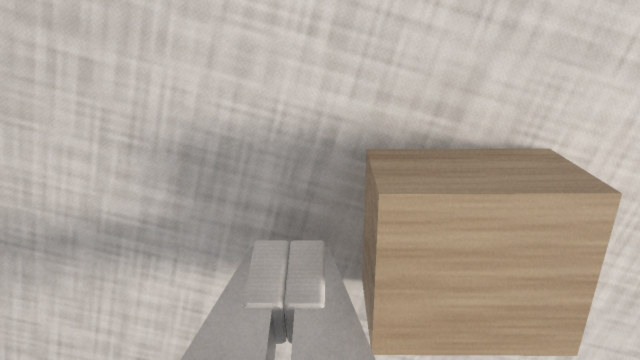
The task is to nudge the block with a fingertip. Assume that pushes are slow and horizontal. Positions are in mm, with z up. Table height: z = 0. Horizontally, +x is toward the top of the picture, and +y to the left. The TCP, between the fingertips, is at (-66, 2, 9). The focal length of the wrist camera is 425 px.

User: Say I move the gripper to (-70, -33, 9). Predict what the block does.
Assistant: It slides, and turns counterclockwise by about 35° (seen from above).

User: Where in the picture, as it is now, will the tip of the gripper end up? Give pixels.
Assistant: (414, 275)

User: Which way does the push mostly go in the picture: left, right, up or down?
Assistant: right

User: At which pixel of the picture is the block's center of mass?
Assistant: (465, 246)

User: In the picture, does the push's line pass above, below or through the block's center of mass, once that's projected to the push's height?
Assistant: Below it

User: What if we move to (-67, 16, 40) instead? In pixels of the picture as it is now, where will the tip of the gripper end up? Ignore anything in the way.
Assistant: (208, 343)

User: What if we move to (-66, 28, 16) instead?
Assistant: (186, 273)

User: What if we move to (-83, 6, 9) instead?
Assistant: (276, 309)

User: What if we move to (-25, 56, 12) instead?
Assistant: (54, 116)

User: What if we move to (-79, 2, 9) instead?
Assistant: (292, 299)
